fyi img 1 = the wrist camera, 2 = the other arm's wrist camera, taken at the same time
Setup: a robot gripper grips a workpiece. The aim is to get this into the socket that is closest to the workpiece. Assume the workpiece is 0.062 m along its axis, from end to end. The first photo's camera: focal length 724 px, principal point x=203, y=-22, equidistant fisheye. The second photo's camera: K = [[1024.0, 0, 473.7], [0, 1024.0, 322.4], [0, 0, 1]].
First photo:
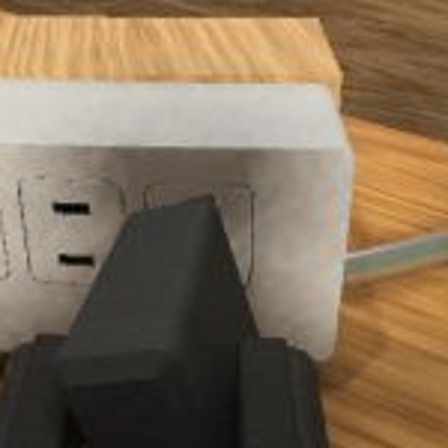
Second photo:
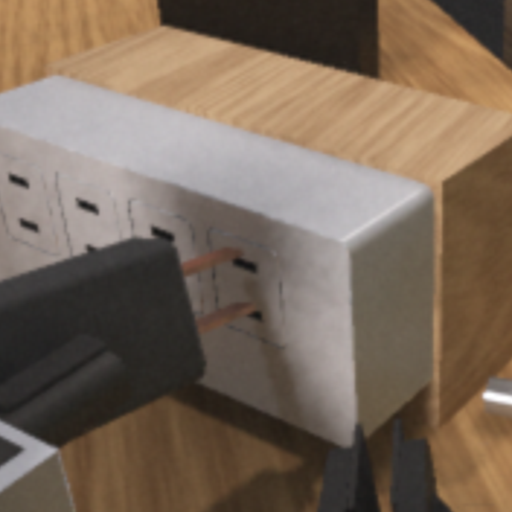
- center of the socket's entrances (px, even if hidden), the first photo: x=199, y=239
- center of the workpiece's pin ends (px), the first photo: x=208, y=228
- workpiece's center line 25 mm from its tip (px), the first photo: x=189, y=298
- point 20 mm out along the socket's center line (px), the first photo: x=196, y=302
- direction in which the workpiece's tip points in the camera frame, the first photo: [0.12, -0.14, 0.98]
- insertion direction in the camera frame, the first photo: [0.02, -0.24, 0.97]
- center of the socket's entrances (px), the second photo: x=247, y=289
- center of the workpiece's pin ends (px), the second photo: x=241, y=278
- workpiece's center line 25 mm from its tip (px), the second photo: x=147, y=316
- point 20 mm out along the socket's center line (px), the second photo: x=183, y=329
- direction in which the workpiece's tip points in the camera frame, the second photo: [0.60, -0.34, 0.73]
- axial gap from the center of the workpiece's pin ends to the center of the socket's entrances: 3.0 mm
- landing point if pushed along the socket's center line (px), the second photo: x=250, y=272
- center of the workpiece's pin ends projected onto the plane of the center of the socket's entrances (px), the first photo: x=208, y=219

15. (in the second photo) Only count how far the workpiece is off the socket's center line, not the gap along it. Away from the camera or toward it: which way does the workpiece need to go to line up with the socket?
away

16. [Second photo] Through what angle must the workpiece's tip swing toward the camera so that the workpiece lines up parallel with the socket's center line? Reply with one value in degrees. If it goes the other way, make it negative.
-1

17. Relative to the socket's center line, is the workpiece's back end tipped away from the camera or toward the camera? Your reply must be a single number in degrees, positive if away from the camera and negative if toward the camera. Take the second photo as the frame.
1

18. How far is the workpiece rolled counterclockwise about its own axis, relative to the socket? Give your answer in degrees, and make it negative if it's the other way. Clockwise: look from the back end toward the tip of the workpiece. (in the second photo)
17

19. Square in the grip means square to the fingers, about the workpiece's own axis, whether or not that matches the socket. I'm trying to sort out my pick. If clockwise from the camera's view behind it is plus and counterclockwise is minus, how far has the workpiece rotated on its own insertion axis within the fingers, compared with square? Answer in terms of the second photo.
-16°

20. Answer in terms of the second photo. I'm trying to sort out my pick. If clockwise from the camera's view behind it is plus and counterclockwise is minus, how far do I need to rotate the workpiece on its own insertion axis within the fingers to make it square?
16°

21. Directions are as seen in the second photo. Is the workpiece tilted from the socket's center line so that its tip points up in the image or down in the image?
down

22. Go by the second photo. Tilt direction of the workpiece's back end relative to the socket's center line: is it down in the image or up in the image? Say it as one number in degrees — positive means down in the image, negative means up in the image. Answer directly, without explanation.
-8
